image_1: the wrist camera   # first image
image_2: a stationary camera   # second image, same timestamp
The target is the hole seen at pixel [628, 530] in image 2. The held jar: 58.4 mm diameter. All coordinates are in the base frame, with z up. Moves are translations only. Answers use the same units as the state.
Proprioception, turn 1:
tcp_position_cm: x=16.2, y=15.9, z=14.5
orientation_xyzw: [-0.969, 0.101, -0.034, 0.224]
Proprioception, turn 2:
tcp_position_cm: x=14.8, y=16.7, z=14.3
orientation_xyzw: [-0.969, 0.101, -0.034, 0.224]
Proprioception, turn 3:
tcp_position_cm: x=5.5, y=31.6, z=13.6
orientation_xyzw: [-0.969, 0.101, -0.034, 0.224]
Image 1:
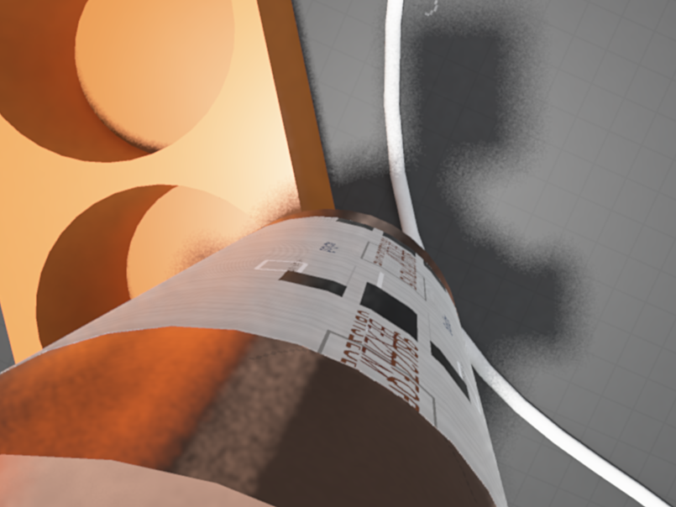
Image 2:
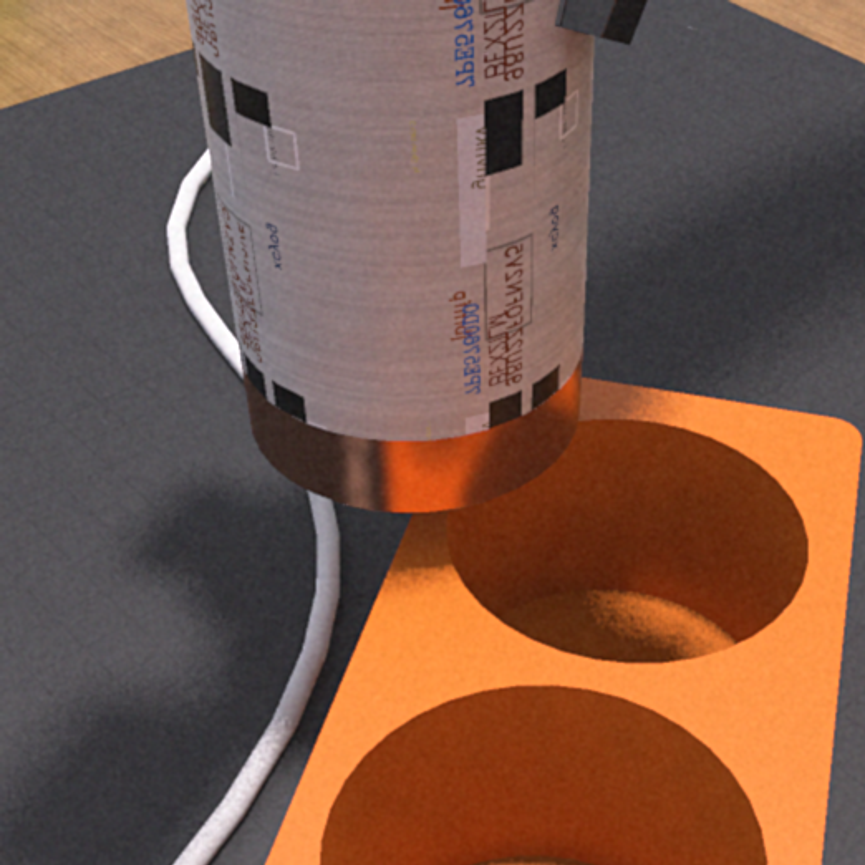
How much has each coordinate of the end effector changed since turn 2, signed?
x=-9.3, y=14.9, z=-0.7

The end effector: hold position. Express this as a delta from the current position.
x=0.0, y=0.0, z=0.0

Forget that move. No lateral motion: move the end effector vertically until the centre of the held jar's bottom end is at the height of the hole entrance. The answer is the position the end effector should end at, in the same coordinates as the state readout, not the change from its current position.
x=5.5, y=31.6, z=12.6
